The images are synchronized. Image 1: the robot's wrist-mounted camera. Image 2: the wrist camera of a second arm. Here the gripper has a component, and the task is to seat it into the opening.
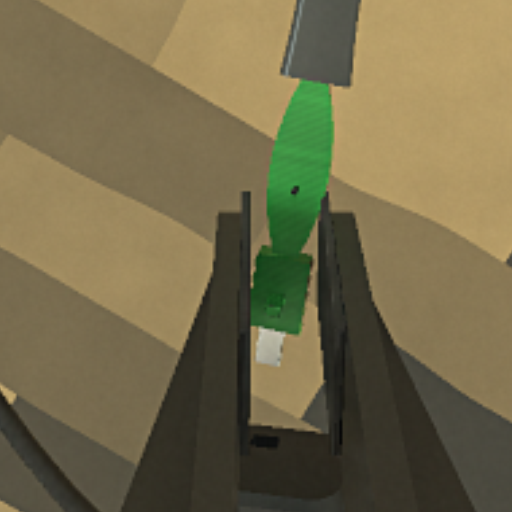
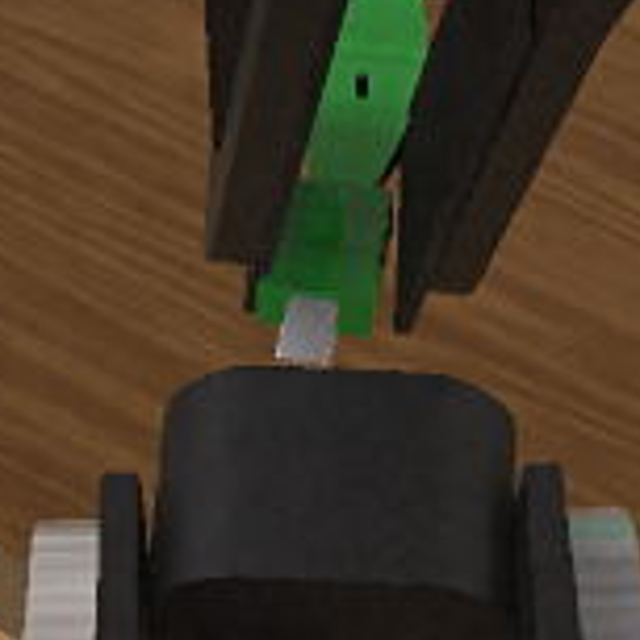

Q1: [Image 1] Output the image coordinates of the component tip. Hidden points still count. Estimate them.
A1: x=267, y=360
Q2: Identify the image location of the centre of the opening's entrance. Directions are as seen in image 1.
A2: x=264, y=441
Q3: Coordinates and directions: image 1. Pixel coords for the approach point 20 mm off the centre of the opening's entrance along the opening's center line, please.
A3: x=268, y=321
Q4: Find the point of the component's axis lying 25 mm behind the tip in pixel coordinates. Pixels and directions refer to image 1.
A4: x=294, y=202
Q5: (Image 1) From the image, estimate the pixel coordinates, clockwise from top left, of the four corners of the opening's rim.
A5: x=252, y=434, x=280, y=437, x=277, y=449, x=249, y=445
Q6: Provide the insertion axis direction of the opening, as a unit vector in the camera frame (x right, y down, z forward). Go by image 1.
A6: [-0.02, 0.96, 0.29]
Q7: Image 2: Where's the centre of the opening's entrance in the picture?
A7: x=298, y=481
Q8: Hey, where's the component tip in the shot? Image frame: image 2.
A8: x=301, y=371
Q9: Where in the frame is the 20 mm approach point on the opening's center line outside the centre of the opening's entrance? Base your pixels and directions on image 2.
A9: x=313, y=245
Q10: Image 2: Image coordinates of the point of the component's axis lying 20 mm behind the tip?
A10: x=346, y=174
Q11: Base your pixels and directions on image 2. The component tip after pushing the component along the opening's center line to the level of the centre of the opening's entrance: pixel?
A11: x=292, y=510
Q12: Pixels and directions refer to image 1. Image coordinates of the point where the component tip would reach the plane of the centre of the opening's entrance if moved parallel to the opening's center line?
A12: x=265, y=428
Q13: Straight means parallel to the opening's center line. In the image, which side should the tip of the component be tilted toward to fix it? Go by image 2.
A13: Right
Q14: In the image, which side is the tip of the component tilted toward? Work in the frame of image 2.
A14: Left
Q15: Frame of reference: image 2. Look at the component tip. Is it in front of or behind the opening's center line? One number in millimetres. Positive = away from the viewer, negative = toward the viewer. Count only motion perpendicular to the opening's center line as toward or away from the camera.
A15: 3
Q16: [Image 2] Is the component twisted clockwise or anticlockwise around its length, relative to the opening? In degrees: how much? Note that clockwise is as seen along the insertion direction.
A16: Can't tell exactly from this view: somewhere between 15 degrees clockwise and 16 degrees anticlockwise. I'd look again from closer, or from another side.
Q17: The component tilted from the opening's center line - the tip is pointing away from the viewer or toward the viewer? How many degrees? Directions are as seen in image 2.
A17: 5 degrees toward
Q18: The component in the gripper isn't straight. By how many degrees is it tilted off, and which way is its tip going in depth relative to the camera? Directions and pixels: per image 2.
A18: 5°, tip toward the camera
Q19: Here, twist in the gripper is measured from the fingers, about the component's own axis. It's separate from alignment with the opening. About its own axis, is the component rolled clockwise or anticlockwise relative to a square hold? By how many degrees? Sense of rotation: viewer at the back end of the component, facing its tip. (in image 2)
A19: Unclear from this view: probably between 16 degrees clockwise and 15 degrees anticlockwise. A closer look or another angle would help.
